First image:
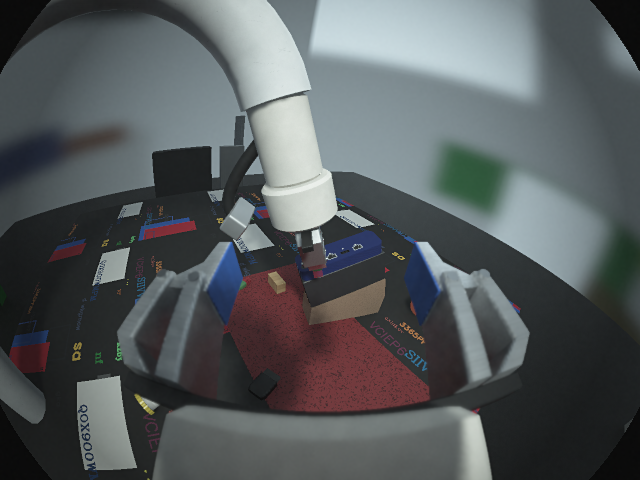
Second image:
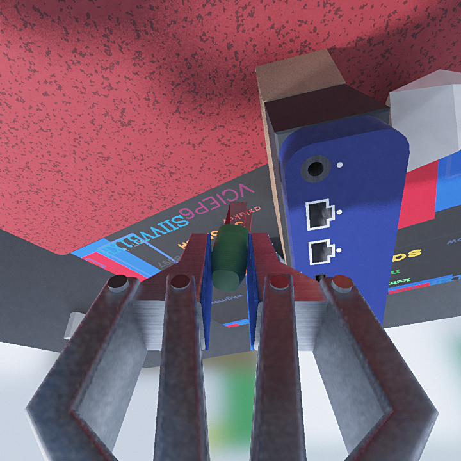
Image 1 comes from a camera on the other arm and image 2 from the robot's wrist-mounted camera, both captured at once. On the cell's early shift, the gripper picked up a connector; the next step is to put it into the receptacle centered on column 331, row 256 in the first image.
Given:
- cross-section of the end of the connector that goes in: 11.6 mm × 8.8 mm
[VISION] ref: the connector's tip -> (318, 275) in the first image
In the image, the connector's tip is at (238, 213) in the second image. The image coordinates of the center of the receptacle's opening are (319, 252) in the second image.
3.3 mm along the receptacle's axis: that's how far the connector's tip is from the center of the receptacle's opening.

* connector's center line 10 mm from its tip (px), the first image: (317, 270)
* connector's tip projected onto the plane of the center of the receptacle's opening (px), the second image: (238, 209)
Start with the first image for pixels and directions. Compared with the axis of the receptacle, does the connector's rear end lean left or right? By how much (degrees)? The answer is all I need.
4 deg right
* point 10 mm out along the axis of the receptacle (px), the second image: (325, 267)
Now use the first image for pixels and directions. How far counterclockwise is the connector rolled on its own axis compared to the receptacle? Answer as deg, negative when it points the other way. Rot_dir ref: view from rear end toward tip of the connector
-13
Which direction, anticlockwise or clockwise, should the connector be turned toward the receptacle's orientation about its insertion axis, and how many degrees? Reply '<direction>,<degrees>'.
anticlockwise,13
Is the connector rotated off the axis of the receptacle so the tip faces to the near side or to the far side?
far side
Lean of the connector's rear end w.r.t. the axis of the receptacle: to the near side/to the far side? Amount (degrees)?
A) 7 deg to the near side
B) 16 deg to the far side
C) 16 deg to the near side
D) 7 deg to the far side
A
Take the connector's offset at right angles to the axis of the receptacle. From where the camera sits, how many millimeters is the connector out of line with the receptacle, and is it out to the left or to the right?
23.7 mm, to the left
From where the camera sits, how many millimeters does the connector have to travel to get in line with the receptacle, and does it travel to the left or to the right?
23.7 mm, to the right
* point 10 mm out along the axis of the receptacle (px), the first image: (330, 251)
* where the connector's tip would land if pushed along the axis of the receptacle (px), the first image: (319, 277)
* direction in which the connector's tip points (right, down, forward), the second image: [0.15, -0.64, 0.76]
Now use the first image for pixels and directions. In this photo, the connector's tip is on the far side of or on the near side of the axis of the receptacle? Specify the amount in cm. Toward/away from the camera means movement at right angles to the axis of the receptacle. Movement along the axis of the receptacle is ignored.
3.65 cm to the near side
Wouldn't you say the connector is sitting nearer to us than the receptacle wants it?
Yes
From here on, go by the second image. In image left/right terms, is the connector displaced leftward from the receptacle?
Yes
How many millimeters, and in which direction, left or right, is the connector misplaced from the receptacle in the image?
29.9 mm, left
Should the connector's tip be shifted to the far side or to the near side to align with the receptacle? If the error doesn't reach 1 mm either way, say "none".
far side
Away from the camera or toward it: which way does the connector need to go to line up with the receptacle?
away
